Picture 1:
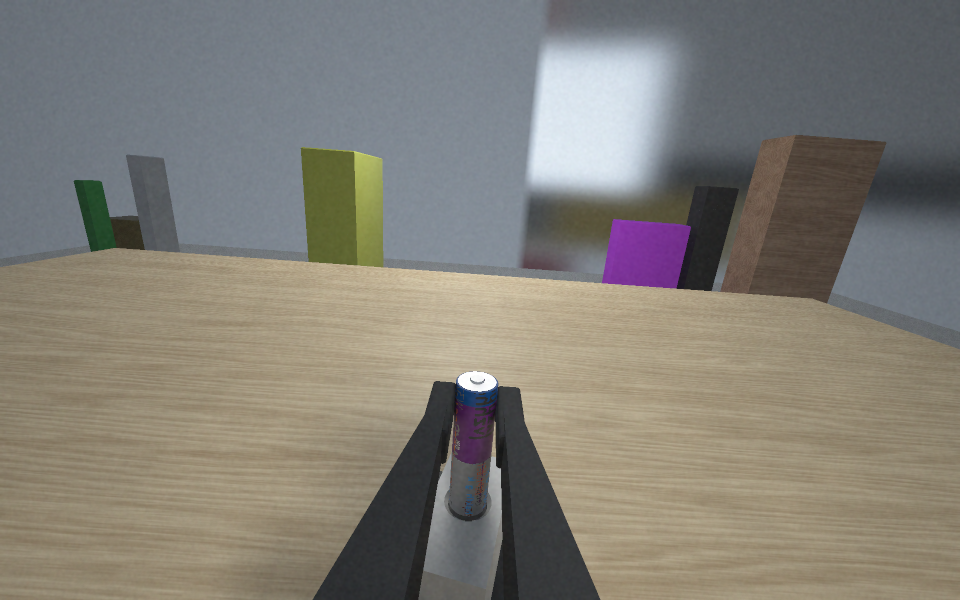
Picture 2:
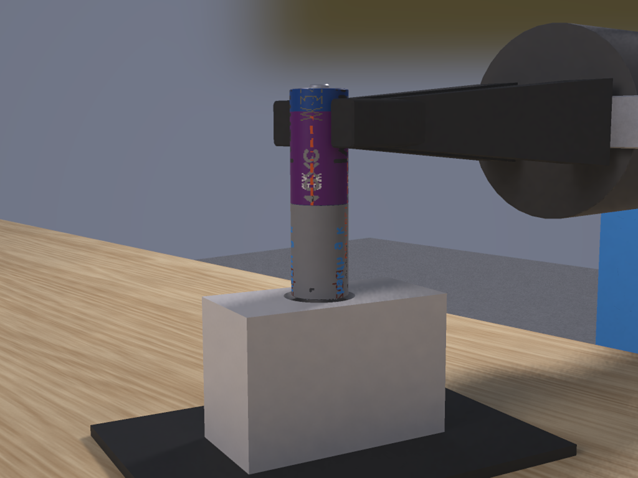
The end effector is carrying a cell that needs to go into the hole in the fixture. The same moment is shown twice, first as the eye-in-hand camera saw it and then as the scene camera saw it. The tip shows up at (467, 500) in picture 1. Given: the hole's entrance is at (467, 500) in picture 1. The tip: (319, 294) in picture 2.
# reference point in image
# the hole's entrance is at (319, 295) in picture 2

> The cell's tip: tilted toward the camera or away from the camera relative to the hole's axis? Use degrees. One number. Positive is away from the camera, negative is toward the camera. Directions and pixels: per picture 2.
0
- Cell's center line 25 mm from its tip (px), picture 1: (471, 457)
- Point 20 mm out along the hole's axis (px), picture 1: (470, 466)
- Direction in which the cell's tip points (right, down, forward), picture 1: [-0.07, 0.95, 0.30]
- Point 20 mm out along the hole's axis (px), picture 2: (319, 233)
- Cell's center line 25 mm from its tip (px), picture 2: (319, 217)
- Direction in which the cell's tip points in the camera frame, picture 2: [0.00, 0.99, 0.13]
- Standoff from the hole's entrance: 0 mm
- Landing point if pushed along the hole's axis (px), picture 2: (319, 295)
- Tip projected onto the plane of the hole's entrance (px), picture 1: (467, 500)
